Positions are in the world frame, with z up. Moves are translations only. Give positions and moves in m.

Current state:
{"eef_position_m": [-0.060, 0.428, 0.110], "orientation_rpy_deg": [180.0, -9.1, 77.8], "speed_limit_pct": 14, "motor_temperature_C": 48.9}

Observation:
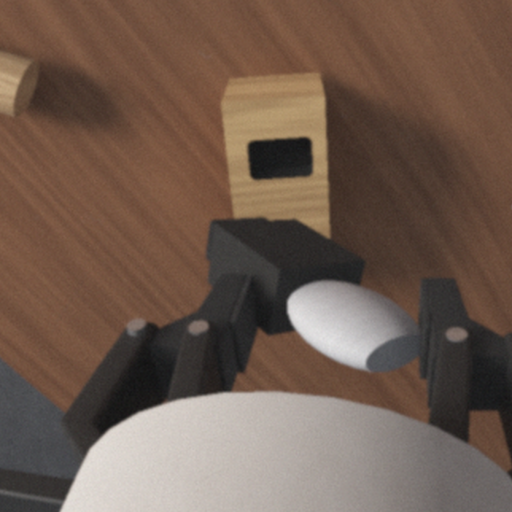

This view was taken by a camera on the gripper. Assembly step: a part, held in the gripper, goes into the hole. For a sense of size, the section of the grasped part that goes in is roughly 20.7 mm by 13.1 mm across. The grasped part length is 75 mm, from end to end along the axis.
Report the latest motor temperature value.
48.9 C
